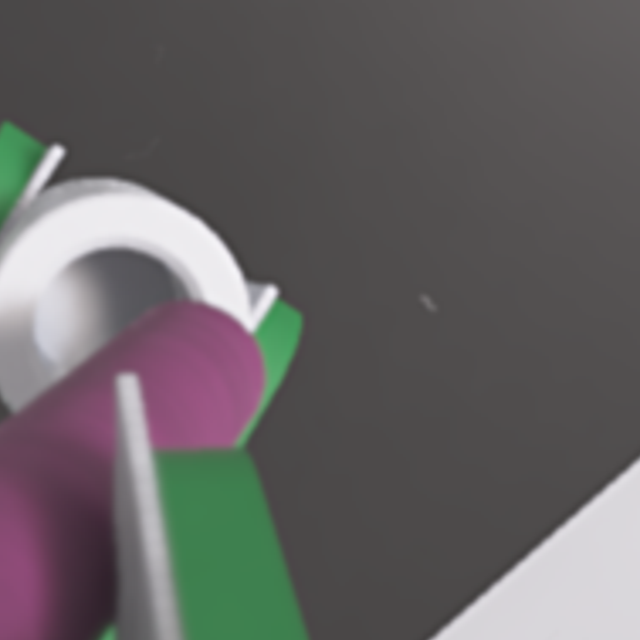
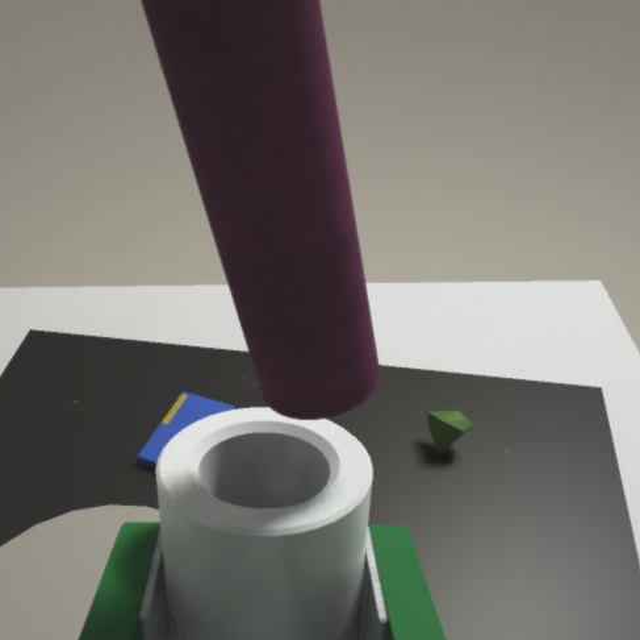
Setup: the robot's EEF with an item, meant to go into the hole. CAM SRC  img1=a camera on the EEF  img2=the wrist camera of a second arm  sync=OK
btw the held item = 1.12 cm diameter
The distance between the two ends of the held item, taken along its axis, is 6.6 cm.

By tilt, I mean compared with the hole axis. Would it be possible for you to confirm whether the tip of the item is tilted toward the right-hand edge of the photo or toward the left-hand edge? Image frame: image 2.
It is tilted toward the right-hand edge.

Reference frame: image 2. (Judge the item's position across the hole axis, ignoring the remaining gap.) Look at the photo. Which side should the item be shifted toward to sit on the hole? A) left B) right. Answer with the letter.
A

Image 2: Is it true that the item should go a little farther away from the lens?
No

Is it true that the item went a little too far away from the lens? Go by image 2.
Yes

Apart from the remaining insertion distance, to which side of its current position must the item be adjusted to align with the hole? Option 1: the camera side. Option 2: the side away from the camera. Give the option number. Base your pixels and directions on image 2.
1

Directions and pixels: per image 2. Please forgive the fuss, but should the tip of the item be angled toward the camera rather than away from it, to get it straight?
Yes

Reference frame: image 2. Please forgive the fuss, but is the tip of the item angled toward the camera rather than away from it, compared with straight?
No
